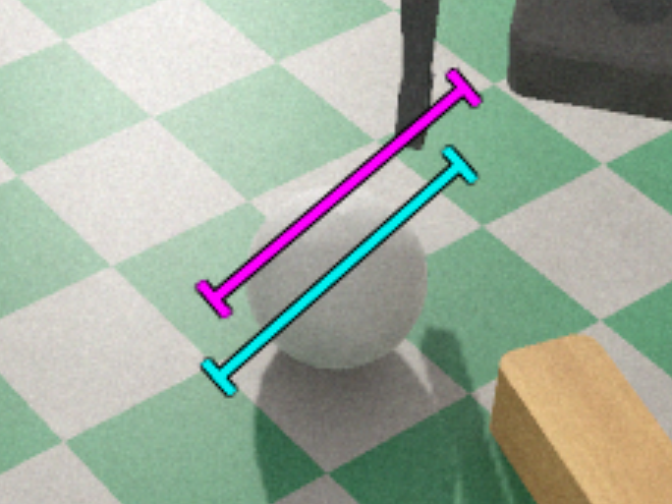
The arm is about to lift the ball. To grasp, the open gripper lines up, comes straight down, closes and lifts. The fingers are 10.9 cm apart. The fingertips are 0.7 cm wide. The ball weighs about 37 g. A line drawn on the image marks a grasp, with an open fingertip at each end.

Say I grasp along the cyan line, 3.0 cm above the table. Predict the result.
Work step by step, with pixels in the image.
Open fingertips: [218, 377] and [459, 164]
Way in: clear.
The fingers overlap it by 1.9 cm from their tips.
Width at the pads: 4.6 cm
Once gripped, the pads press on it about 10° from head-on.
Weight: about 37 g
Center of mass: [336, 277], 0.2 cm horizontally from the middle of where it's gripped
The pads can hold that.
Answer: It's held firmly, and lifts cleanly.
